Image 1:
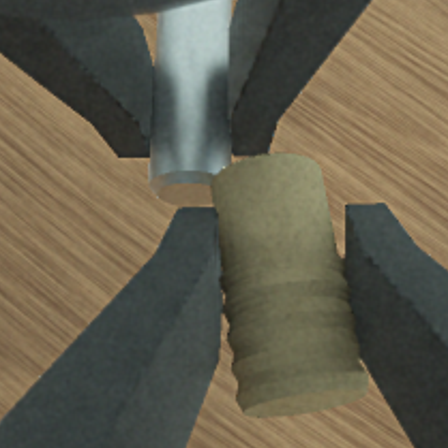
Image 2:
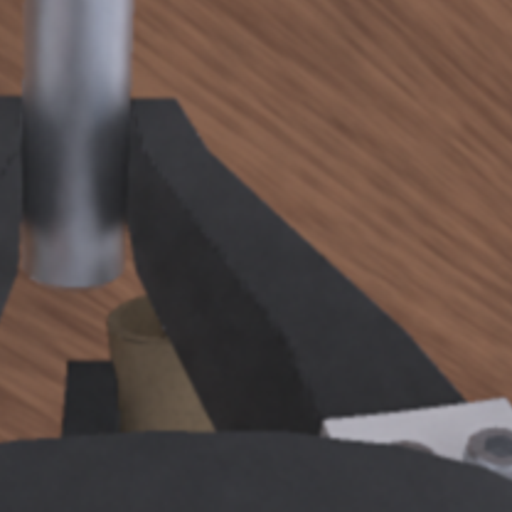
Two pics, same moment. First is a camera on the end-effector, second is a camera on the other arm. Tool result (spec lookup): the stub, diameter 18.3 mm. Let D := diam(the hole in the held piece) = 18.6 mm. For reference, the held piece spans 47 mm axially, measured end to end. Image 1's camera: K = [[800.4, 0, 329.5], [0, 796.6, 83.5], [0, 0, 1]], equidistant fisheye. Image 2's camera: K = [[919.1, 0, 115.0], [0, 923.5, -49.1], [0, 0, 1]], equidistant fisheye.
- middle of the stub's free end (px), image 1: (190, 195)
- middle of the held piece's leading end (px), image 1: (265, 179)
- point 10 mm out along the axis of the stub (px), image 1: (189, 238)
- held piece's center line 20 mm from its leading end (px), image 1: (281, 270)
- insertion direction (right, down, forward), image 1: [-0.06, -0.87, 0.49]
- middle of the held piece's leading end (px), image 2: (173, 314)
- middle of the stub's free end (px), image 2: (73, 275)
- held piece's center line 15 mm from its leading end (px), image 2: (180, 391)
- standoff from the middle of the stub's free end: 0.2 cm
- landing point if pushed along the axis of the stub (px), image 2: (174, 305)
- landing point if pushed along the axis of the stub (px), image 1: (265, 171)
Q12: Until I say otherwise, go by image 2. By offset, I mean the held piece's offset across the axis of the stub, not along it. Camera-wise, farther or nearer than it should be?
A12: Nearer
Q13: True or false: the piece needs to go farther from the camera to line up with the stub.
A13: True
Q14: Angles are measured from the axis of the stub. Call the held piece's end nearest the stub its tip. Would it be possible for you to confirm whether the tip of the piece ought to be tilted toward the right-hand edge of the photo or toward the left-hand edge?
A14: It ought to be tilted toward the right-hand edge.
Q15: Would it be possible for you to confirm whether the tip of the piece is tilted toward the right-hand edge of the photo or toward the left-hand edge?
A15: It is tilted toward the left-hand edge.
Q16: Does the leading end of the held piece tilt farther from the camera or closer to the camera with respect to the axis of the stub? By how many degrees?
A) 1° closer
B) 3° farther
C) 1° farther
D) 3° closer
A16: B
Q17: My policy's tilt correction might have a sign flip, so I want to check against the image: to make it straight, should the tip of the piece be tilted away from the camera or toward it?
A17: The tip should be tilted toward the camera.
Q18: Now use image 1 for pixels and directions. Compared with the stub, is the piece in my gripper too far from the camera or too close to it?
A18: It's too close to the camera.
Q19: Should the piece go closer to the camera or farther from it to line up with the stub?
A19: Farther
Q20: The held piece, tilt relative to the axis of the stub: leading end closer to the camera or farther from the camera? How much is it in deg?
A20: 4° farther
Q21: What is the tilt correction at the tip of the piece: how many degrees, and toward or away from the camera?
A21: 4° toward the camera
